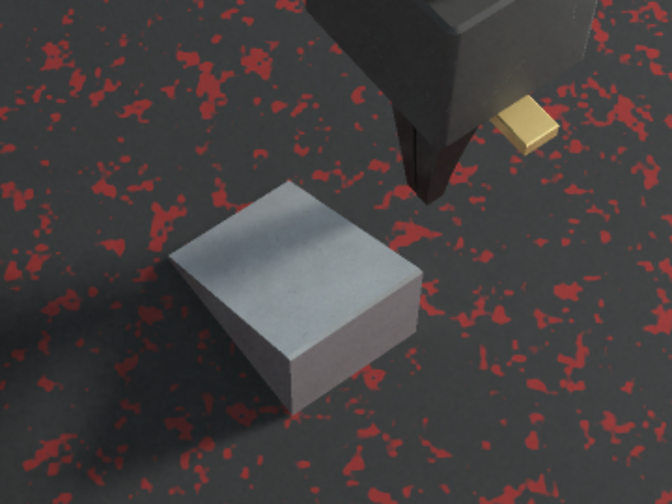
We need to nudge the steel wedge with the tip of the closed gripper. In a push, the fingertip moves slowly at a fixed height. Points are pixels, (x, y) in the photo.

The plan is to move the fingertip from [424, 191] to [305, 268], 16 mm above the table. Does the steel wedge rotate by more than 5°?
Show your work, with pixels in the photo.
In the photo, it goes mostly left.
The center of mass is at [308, 297].
The push's line passes above the center of mass.
Pushing left, above the center of mass, turns it counterclockwise.
Answer: Yes
